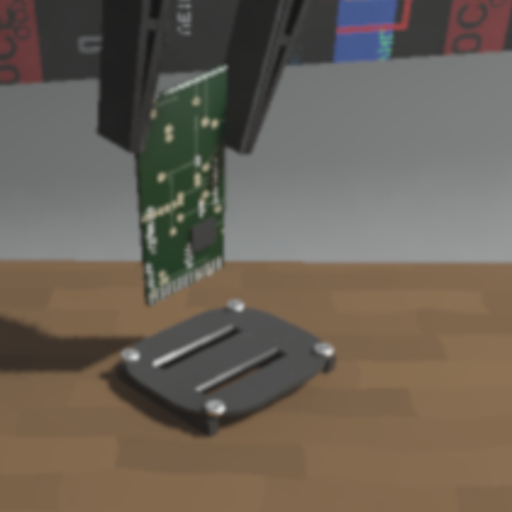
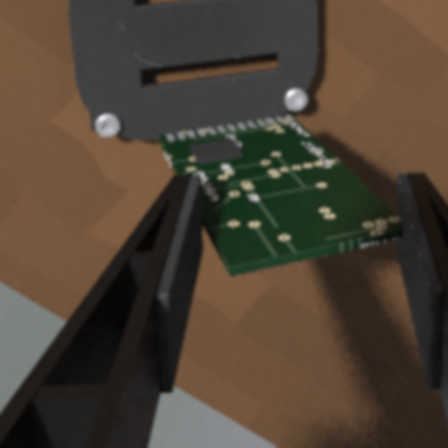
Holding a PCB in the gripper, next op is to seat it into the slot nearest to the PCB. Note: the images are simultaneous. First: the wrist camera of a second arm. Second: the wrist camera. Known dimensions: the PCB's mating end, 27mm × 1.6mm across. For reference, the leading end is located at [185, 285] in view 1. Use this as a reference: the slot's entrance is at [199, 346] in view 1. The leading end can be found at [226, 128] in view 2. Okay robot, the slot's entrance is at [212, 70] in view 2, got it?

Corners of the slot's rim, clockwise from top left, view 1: [155, 363], [232, 326], [241, 331], [164, 368]
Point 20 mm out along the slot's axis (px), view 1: [199, 280]
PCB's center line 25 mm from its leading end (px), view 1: [182, 199]
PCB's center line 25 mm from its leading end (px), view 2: [264, 177]
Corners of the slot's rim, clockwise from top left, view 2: [141, 71], [278, 54], [279, 70], [143, 87]
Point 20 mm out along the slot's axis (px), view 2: [228, 109]
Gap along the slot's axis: 16 mm
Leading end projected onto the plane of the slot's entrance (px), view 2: [213, 95]
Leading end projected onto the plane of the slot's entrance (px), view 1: [186, 339]
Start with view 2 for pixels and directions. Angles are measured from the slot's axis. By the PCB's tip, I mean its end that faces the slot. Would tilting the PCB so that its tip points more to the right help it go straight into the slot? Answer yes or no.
yes
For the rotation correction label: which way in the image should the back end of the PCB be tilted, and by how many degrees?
Left, 7°
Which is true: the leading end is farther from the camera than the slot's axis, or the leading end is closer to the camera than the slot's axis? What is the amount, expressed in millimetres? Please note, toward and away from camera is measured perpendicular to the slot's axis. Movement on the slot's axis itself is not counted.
5 mm farther
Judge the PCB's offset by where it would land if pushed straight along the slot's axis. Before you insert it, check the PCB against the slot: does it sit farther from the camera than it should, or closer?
Farther
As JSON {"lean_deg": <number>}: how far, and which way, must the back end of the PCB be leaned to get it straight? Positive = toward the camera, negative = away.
{"lean_deg": -3}
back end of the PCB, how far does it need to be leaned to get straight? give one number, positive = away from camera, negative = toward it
+3°
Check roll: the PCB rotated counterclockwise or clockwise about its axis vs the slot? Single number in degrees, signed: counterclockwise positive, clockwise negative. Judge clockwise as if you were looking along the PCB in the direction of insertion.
-1
